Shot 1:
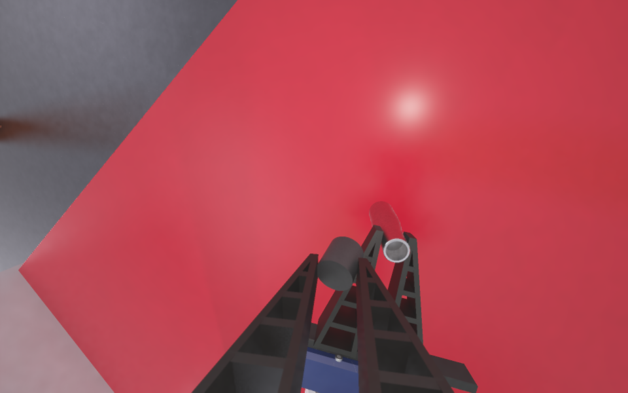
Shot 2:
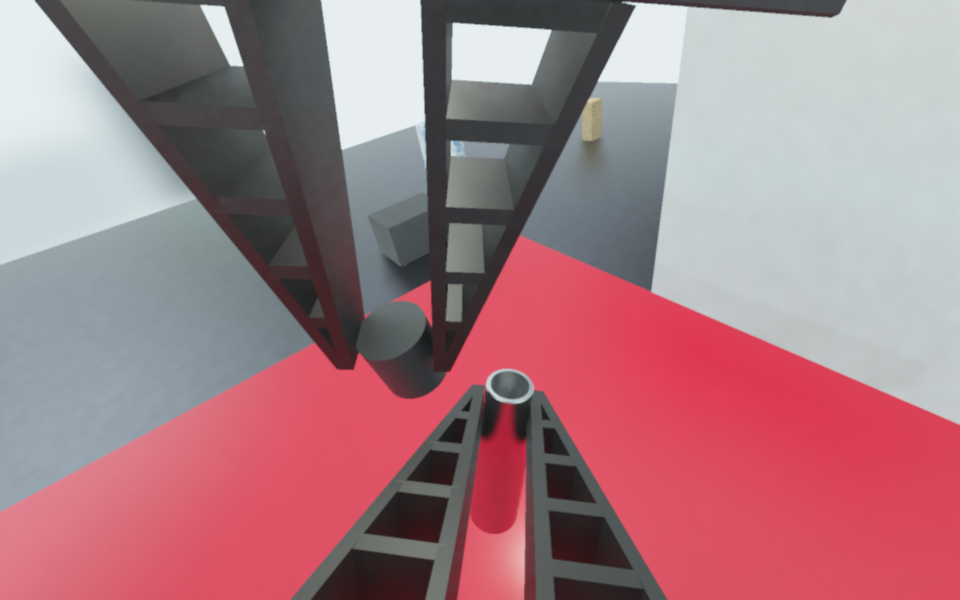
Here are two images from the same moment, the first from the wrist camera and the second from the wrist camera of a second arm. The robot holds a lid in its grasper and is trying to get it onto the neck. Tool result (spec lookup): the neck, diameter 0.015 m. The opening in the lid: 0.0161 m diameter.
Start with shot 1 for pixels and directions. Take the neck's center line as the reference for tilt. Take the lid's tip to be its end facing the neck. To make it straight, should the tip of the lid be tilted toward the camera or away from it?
The tip should be tilted 9.8° away from the camera.
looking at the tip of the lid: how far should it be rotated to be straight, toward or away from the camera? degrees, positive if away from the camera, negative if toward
+9.8°
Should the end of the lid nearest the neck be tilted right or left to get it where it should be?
left
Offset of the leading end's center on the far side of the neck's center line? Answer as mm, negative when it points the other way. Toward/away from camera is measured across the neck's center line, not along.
-8
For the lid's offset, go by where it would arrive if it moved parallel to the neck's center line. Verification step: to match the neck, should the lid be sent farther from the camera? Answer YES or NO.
YES
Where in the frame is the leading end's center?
[346, 250]
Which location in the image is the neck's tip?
[396, 251]
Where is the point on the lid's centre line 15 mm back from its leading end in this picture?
[337, 268]
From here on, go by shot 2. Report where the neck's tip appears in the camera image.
[509, 384]
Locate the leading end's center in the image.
[417, 369]
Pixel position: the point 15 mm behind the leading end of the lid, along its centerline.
[398, 341]
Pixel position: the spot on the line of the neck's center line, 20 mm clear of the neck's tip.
[516, 333]
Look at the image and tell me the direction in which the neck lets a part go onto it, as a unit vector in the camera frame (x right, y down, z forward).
[-0.06, 0.84, 0.54]
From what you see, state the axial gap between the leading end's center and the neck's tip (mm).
5
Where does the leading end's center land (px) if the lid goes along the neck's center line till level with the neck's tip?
[418, 382]
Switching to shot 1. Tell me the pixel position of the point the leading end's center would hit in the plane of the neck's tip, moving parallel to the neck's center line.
[346, 246]
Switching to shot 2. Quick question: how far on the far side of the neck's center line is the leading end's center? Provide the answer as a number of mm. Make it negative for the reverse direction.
-1
